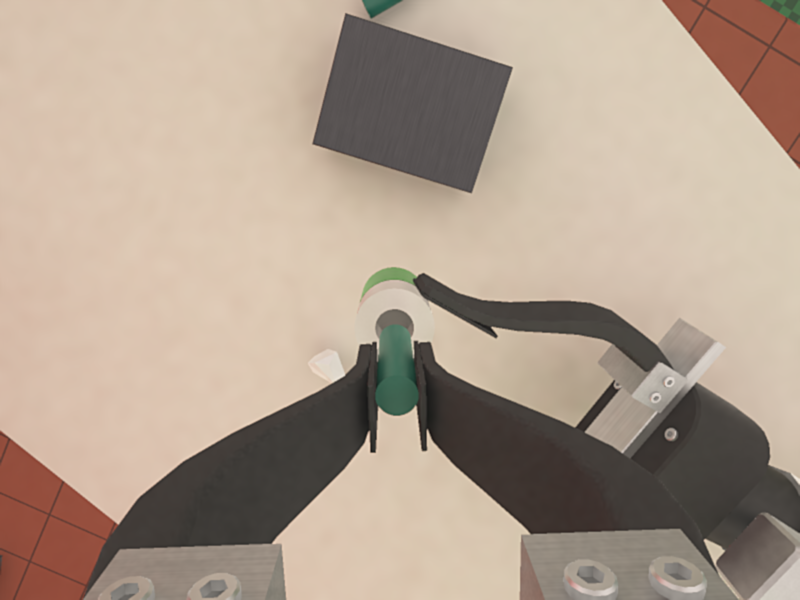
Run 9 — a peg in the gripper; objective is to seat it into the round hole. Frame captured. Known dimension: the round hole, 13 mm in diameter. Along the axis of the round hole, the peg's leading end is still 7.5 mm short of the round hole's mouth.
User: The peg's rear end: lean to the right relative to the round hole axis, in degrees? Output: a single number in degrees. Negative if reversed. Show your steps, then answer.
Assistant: Tip at (395, 339)
30 mm back along its center line: (396, 371)
If it were straight, that would be at (396, 371)
The difference has a component of 0.0 px to the right
At about 3.77 px/mm, that's 0.0 / 3.77 = 0.0 mm
Its rear end leans asin(0.0 / 30) = 0° that way
So: 0
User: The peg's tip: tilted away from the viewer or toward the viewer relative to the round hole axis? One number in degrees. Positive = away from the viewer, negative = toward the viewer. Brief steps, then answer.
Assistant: If it were straight, the peg would be seen about 16° from end-on
It's seen about 16° from end-on
Its rear end leans 16 - 16 = 0°
So: 0
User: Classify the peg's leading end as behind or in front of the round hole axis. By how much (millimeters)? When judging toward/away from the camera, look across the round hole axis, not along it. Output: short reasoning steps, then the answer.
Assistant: Tip at (395, 339), round hole at (394, 328)
Gap along the axis ≈ 7.5 mm
Pushed straight in, it lands at (395, 333)
Its miss has a component of 5.4 px away from the viewer
Scale that way ≈ 2.91 px/mm
Offset = 5.4 / 2.91 = 1.9 mm
So: 1.9 mm behind
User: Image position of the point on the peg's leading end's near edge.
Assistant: (394, 324)
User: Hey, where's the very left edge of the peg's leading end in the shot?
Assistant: (379, 340)
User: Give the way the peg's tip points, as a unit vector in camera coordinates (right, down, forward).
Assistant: [-0.02, -0.21, 0.98]
